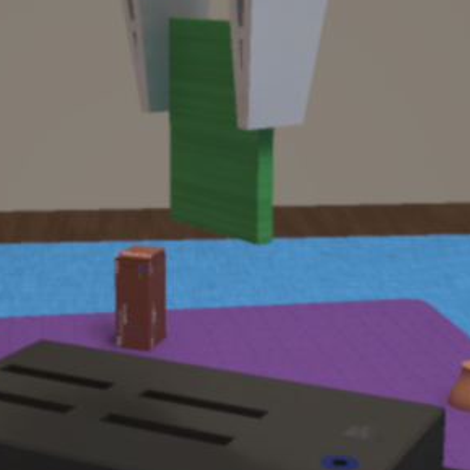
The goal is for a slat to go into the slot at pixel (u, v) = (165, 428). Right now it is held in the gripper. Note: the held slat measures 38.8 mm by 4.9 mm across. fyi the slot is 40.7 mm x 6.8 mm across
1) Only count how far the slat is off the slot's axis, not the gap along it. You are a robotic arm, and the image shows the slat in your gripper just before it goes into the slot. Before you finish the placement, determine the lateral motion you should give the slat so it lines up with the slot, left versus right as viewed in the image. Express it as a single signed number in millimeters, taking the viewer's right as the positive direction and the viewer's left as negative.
-15.1 mm
